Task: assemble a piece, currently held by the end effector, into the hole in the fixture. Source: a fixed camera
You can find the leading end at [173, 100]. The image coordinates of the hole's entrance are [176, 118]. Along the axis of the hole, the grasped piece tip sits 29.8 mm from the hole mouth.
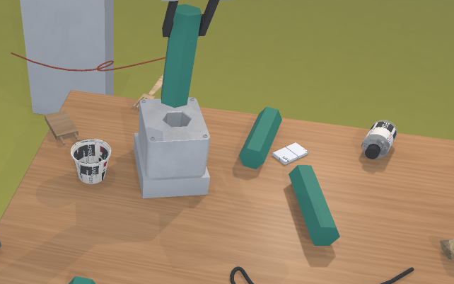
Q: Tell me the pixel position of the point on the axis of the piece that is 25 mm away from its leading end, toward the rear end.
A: [176, 80]
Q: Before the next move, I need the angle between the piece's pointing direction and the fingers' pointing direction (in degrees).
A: 37.5°
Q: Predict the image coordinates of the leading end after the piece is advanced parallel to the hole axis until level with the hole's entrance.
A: [171, 122]
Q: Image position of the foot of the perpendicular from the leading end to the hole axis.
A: [178, 97]
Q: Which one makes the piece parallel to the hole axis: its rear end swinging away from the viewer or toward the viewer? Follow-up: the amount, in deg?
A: Toward, 3.7°
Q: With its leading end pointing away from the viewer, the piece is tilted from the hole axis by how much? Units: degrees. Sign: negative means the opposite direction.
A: -3.7
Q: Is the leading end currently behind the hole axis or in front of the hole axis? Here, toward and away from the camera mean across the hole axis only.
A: In front
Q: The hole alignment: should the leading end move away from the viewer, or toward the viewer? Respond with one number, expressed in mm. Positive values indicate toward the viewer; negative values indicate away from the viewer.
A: -7.4
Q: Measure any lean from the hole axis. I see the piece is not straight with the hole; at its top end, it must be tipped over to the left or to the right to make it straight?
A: It must be tipped to the left.
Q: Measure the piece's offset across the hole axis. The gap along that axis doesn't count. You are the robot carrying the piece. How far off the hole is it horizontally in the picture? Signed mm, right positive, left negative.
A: -5.4 mm
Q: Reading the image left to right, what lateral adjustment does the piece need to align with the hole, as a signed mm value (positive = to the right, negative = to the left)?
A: +5.4 mm
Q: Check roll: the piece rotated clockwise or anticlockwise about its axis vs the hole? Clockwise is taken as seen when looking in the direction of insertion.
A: Anticlockwise
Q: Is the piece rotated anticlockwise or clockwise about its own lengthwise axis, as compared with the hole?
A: Anticlockwise
